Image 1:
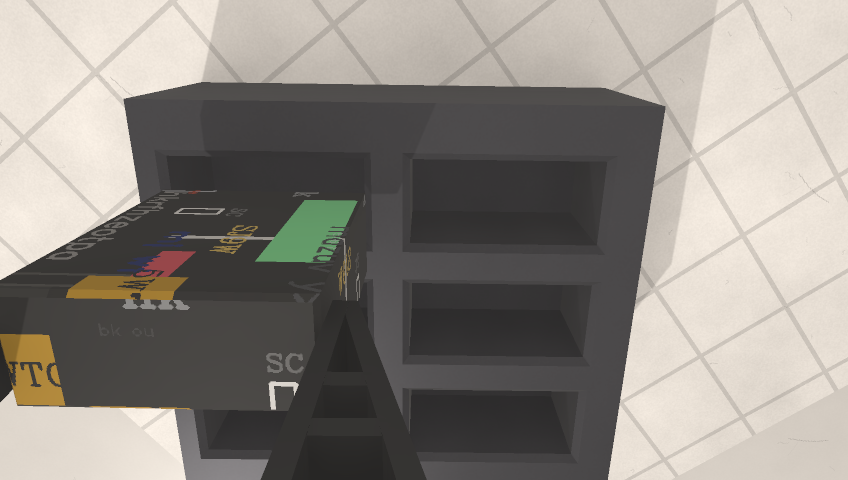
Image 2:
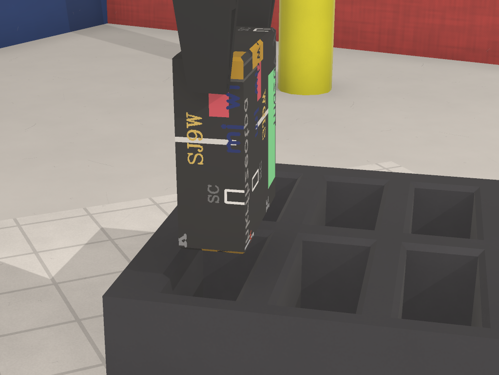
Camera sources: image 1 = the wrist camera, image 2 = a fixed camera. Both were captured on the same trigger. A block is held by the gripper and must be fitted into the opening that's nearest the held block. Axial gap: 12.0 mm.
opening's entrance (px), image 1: (266, 202)
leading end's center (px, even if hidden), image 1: (269, 229)
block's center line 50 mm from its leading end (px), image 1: (186, 324)
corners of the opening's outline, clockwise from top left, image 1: (163, 157), (363, 160), (365, 244), (175, 242)
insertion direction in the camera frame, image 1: [0.00, -0.34, 0.94]
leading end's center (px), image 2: (230, 222)
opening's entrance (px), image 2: (217, 258)
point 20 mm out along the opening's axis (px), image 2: (217, 201)
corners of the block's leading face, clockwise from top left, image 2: (220, 195), (272, 198), (242, 253), (182, 248)
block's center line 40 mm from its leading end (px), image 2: (228, 103)
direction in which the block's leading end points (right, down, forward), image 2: [0.01, 0.94, 0.34]
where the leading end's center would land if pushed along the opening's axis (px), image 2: (230, 255)
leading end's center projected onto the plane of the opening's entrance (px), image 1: (280, 215)
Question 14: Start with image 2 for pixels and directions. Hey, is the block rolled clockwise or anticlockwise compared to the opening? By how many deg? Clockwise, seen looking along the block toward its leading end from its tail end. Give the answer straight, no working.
0°
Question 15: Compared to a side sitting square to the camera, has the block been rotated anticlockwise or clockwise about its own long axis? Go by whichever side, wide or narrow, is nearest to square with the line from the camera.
clockwise
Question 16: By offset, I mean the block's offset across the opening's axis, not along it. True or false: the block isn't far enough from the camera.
False
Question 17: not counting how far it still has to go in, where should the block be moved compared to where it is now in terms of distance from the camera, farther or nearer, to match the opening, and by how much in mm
nearer, 2.5 mm
